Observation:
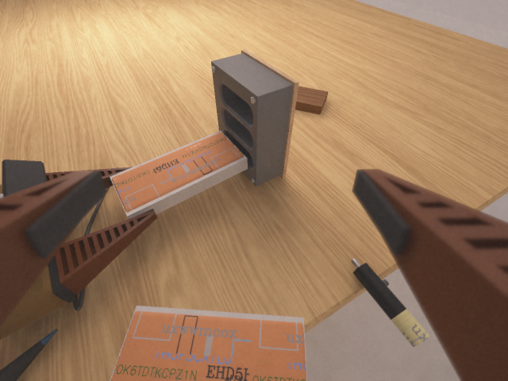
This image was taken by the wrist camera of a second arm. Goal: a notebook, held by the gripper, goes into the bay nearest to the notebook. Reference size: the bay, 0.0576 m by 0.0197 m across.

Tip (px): (233, 148)
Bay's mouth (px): (237, 149)
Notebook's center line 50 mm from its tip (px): (191, 167)
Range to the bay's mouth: 28.2 cm
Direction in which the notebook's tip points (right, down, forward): [0.82, -0.45, 0.35]
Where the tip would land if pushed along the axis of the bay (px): (235, 147)
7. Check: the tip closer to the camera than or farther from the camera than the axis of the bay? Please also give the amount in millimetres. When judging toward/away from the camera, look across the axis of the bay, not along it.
Can't tell exactly from this view: somewhere between 1.0 mm farther and 13.0 mm farther. I'd look again from closer, or from another side.
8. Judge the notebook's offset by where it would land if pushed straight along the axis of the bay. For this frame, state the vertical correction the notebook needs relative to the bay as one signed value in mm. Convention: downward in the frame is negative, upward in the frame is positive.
-2.2 mm
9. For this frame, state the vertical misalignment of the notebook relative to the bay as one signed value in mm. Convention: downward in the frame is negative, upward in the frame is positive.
+2.2 mm
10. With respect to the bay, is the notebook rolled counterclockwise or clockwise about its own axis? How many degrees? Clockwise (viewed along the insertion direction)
Clockwise, 2 degrees
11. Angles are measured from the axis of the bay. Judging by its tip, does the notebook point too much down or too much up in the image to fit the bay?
up
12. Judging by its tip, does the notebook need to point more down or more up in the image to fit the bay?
down
